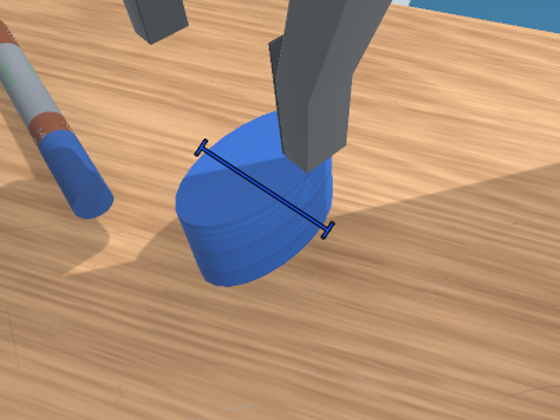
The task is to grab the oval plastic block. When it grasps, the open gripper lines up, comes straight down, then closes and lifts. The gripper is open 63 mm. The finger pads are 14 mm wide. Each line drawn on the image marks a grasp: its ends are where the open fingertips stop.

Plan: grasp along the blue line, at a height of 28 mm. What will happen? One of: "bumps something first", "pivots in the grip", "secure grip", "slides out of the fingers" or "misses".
secure grip
